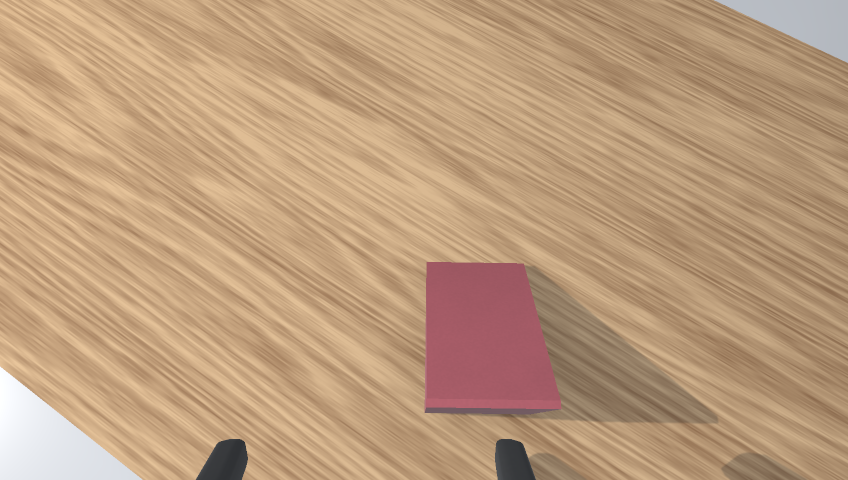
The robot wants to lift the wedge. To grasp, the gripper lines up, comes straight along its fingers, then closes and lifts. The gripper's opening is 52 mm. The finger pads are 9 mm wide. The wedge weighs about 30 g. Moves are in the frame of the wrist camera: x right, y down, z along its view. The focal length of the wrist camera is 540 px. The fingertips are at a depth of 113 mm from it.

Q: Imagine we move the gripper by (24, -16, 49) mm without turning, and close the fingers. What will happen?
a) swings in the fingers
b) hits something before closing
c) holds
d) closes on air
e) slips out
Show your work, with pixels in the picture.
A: Open fingertips: (382, 335) and (555, 335)
Their height above the table: 11 mm
Way in: clear.
The fingers overlap it by 36 mm from their tips.
Width at the pads: 32 mm
Once gripped, the pads press on it head-on.
Weight: about 30 g
Center of mass: (480, 351)
The pads can hold that.
Answer: c

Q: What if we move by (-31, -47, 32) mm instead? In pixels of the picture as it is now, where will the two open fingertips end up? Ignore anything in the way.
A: (171, 227) and (365, 228)

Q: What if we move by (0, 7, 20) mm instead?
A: (274, 447) and (485, 447)

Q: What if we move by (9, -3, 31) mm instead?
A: (320, 392) and (515, 392)
